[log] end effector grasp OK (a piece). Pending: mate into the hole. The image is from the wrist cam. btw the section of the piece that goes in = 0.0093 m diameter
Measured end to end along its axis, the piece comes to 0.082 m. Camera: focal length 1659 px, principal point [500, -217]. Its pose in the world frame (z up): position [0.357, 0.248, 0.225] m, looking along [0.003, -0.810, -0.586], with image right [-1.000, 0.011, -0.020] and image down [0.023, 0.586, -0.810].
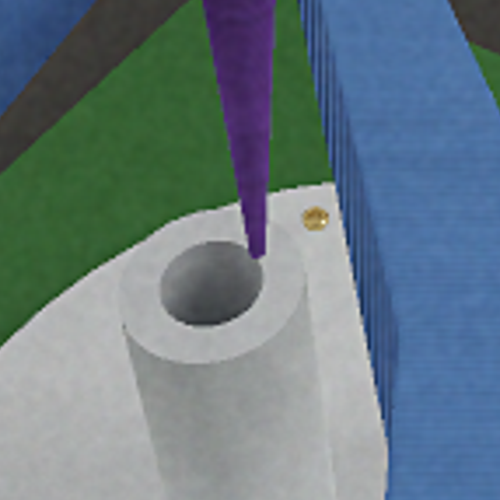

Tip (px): [257, 253]
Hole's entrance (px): [211, 282]
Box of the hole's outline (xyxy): [159, 241, 263, 326]
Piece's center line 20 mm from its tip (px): [247, 110]
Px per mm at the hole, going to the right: 8.4
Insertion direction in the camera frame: [0.02, 0.81, 0.59]

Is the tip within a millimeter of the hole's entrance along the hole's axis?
No
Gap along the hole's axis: 9 mm
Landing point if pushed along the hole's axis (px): [264, 299]
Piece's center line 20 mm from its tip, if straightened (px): [238, 136]

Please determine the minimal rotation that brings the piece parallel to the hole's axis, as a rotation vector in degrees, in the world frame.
[-12, 1, 0]

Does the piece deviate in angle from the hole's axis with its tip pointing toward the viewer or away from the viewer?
Toward

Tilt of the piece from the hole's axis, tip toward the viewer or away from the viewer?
Toward

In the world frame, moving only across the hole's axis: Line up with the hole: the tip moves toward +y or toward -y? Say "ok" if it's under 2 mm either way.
-y

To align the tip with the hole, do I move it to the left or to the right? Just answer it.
Left

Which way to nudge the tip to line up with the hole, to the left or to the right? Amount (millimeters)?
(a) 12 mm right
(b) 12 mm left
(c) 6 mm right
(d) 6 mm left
d

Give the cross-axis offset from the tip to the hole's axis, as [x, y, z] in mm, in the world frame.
[6.8, -2.5, 0.0]

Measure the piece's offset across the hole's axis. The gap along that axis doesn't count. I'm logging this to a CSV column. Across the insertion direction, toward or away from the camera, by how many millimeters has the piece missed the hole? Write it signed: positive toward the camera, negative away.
4

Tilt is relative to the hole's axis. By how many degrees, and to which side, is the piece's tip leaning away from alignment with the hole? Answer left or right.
4.4 degrees, left

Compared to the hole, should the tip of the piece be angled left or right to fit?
Right.

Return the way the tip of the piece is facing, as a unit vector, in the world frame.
[0.02, 0.22, -0.98]
